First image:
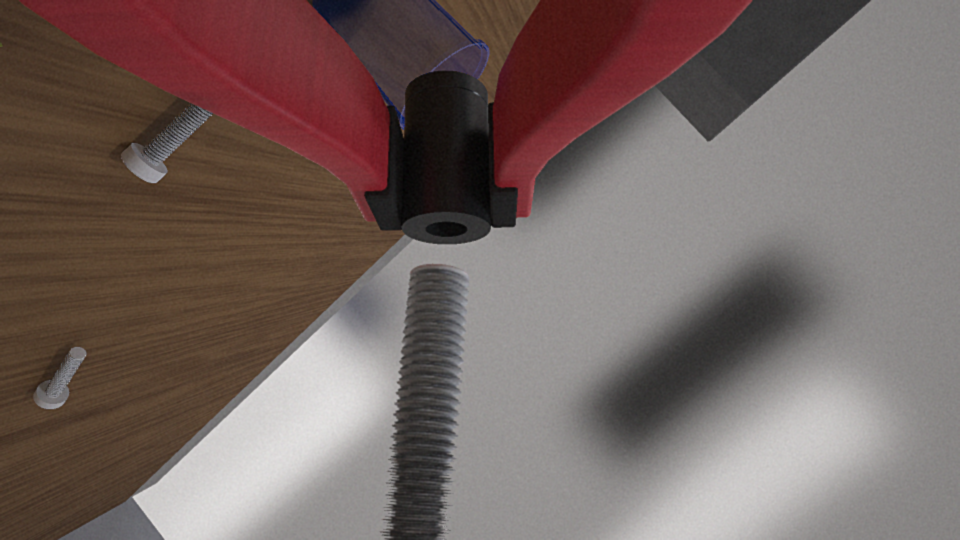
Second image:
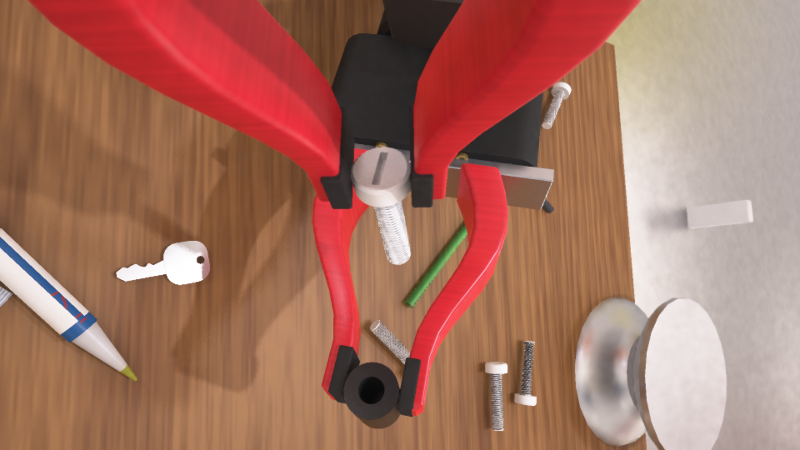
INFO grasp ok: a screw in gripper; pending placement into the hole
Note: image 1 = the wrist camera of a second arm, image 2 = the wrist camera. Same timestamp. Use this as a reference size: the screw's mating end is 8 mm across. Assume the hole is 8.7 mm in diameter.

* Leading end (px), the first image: [439, 274]
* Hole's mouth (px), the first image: [446, 229]
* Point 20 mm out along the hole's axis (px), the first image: [446, 325]
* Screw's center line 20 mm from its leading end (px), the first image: [424, 432]
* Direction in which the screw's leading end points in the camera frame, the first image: [0.06, -0.93, 0.37]
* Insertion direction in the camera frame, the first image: [-0.02, -0.95, 0.30]
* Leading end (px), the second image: [398, 254]
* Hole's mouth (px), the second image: [371, 390]
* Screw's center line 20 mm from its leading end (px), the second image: [391, 220]
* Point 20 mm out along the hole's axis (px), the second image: [364, 379]
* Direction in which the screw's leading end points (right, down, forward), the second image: [0.10, 0.54, 0.84]
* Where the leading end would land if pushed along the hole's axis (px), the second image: [401, 278]
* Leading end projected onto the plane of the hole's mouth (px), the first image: [440, 126]
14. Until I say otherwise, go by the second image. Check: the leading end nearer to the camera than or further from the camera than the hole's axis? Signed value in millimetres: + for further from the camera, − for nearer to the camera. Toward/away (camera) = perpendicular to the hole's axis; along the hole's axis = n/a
35.0
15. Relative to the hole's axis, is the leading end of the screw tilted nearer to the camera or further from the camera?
Nearer
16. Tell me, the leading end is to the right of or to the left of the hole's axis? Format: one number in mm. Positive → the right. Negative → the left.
19.3
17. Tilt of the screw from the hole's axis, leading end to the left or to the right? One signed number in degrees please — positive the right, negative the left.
2
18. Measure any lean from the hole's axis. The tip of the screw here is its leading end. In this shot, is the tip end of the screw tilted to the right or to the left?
It's tilted to the right.
